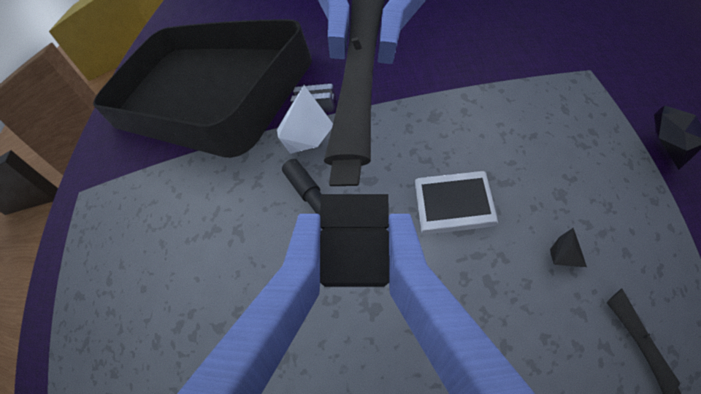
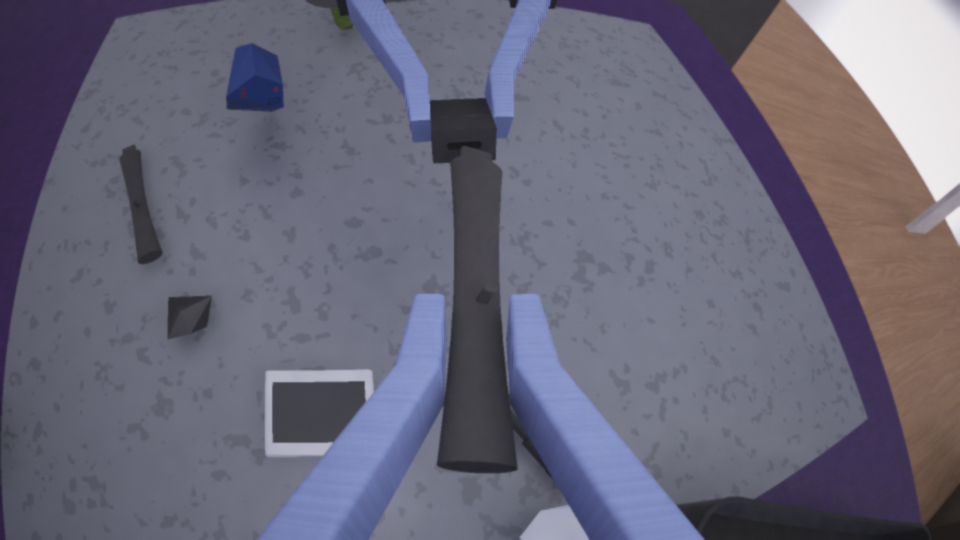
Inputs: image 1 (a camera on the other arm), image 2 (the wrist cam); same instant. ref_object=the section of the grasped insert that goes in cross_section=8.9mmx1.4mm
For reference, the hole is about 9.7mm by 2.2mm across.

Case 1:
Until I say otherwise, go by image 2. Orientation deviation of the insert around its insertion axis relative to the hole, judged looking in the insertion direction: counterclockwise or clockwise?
clockwise

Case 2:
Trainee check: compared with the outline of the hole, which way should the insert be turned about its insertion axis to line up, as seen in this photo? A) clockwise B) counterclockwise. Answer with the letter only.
B

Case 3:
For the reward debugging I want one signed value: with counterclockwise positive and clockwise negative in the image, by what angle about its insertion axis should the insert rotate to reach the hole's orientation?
19°

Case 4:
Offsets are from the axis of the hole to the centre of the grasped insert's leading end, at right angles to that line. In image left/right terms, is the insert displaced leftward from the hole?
No

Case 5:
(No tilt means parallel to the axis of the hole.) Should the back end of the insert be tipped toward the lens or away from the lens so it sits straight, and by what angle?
Toward the lens, 8°

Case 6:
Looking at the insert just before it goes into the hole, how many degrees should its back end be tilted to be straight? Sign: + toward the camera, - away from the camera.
+8°

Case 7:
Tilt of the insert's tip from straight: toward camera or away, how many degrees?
Toward, 8°

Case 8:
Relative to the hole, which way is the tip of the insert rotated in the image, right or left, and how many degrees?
Right, 8 degrees

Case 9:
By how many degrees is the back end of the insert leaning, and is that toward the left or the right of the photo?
8°, toward the left.

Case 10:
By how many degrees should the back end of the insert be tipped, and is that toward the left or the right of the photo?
8°, toward the right.

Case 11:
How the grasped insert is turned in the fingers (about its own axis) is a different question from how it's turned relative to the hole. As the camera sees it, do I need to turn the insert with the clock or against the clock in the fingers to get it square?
against

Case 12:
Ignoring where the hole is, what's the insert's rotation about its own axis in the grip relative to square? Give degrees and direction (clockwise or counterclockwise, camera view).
19° clockwise

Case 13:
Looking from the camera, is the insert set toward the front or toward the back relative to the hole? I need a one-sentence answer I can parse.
It is set toward the back.
